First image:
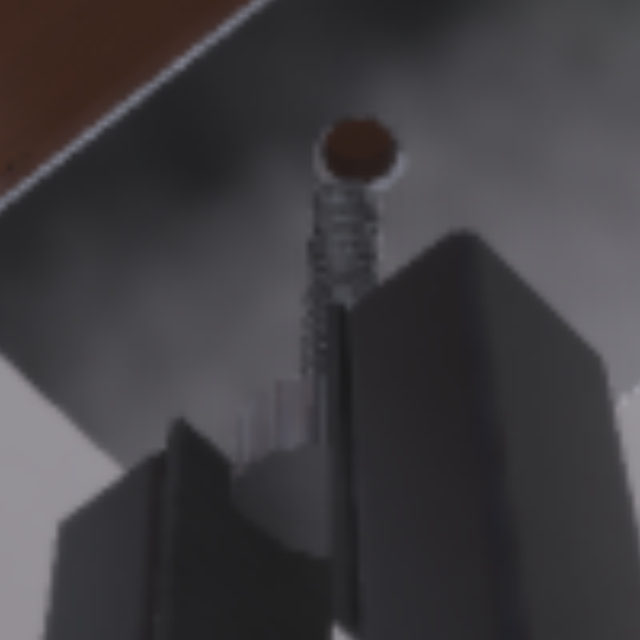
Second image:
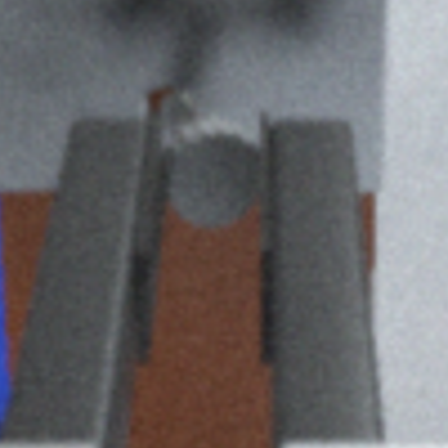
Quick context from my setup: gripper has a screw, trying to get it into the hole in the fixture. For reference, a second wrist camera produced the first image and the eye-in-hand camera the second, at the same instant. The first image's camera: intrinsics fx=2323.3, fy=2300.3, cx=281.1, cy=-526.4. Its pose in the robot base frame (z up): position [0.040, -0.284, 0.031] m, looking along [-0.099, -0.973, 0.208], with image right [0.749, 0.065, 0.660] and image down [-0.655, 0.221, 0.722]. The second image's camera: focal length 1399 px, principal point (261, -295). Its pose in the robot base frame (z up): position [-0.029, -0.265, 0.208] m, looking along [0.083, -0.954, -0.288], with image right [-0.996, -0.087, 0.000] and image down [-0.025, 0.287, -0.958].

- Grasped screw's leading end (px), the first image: (347, 201)
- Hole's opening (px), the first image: (360, 156)
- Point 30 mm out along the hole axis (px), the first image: (377, 455)
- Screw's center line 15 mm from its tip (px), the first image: (335, 395)
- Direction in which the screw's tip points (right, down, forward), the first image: [0.07, -0.55, 0.83]
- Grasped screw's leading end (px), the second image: (178, 108)
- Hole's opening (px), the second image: (163, 107)
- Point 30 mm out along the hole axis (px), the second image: (146, 256)
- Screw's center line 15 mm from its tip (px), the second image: (203, 154)
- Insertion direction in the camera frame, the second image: [0.00, -0.29, 0.96]
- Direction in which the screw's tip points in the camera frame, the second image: [-0.26, -0.10, 0.96]
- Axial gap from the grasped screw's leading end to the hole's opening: 2 mm
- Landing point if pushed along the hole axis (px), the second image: (179, 100)
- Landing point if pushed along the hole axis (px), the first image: (347, 184)
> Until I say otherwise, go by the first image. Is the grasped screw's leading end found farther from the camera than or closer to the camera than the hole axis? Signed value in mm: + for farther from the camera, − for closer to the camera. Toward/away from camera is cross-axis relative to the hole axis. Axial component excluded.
+2
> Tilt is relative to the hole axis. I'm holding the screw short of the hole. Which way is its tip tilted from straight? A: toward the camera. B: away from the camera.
A
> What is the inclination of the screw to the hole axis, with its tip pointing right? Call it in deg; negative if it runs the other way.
+5
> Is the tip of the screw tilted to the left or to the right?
The tip is tilted to the right.
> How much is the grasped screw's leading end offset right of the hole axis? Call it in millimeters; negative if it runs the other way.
-1
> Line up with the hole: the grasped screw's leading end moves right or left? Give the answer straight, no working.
Right
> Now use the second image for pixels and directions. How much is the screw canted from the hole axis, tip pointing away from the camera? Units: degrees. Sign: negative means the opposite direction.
+12
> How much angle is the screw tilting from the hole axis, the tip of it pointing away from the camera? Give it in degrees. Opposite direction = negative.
+12
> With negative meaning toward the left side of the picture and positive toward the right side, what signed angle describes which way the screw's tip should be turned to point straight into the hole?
+14°
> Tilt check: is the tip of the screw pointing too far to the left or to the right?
left
